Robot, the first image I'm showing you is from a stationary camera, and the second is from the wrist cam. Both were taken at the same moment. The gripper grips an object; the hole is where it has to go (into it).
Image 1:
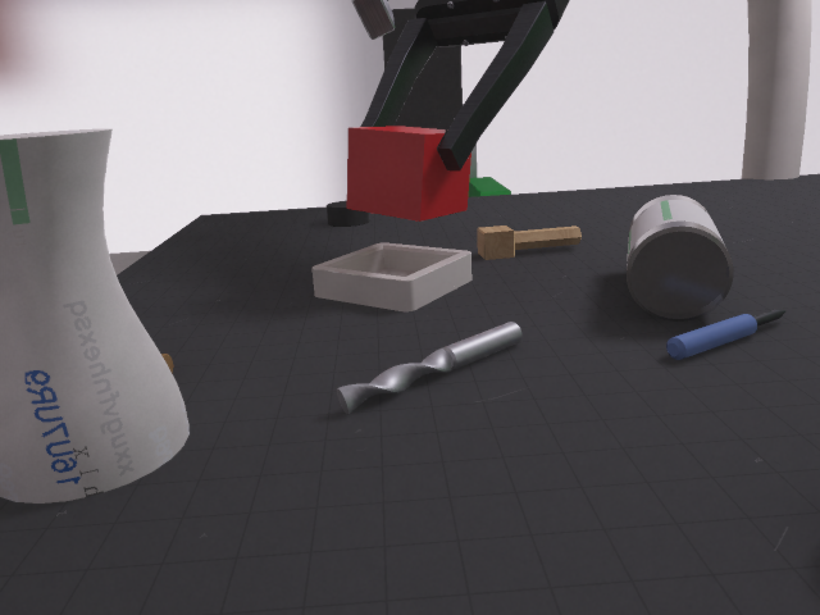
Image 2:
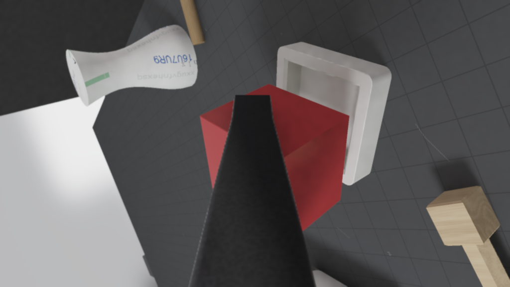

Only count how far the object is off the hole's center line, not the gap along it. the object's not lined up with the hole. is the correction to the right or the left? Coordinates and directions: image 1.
to the left

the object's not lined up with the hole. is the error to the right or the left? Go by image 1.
to the right

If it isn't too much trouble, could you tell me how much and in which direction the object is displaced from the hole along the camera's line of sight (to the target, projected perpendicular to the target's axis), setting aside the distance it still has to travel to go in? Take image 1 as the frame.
14.9 mm away from the camera

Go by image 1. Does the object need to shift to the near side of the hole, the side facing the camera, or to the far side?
near

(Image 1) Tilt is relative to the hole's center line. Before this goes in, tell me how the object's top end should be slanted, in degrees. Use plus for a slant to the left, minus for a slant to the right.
+6°

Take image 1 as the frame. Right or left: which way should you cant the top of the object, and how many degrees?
Left, 6 degrees
